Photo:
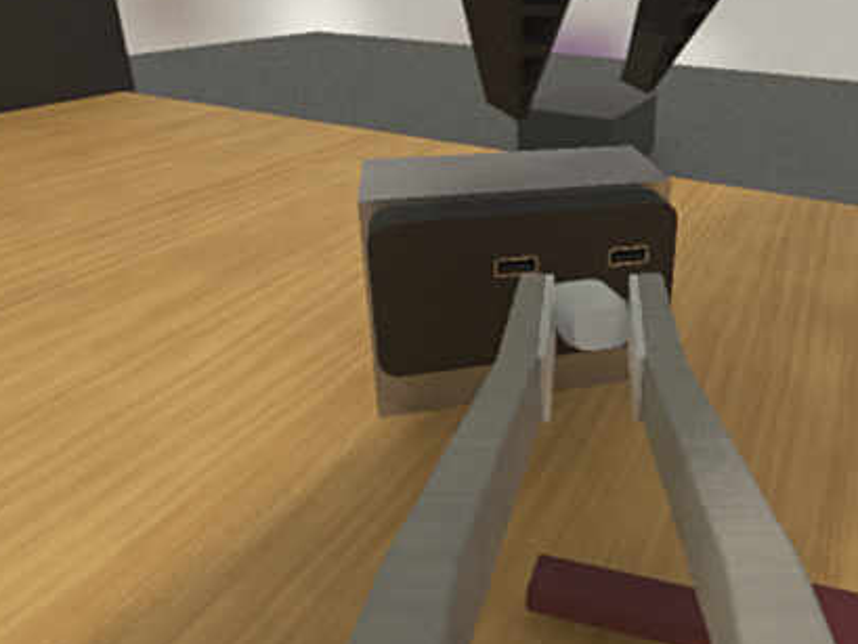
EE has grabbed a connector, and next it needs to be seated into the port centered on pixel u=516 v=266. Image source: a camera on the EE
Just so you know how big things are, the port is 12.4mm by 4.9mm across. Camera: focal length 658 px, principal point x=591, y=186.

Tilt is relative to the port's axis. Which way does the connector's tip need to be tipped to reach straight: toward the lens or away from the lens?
Toward the lens, by 14°.

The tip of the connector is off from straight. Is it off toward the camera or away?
away

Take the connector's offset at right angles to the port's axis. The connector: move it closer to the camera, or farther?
Farther

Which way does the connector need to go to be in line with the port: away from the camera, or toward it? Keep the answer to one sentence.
It needs to go away from the camera.

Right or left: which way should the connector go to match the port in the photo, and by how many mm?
Left, 10.4 mm

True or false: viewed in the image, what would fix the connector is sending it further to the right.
False
